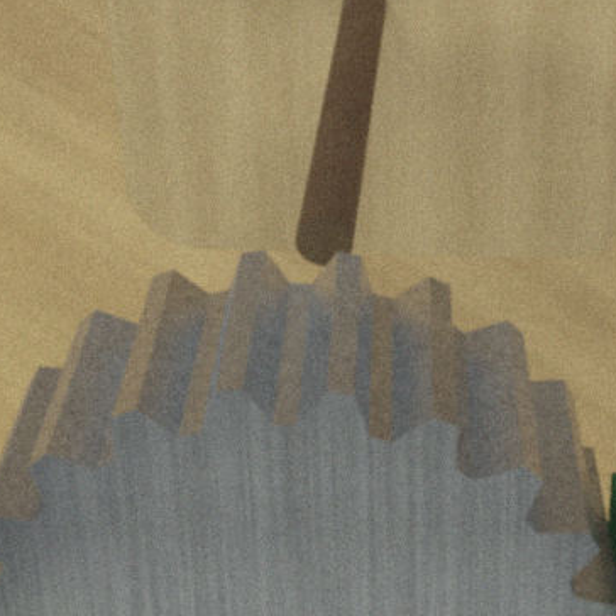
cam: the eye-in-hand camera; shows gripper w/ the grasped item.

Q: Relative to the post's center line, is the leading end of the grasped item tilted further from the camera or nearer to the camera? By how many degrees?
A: Further, 4 deg
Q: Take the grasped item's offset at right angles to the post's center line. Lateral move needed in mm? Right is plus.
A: -2 mm
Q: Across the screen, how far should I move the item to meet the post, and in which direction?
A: 2 mm to the left
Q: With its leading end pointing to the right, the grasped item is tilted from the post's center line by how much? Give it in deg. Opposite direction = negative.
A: -2
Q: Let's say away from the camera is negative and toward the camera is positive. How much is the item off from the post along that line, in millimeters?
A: +1 mm
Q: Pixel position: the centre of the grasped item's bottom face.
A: (301, 501)
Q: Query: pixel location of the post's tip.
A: (323, 244)
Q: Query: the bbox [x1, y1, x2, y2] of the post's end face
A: [298, 224, 348, 265]
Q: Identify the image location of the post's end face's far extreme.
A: (320, 265)
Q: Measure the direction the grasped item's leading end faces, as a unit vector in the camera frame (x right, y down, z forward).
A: [0.01, -0.37, 0.93]
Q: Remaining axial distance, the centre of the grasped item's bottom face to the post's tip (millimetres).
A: 35 mm
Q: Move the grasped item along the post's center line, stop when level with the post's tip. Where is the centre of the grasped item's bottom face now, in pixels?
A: (341, 240)
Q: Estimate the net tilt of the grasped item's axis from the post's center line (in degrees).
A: 4 deg
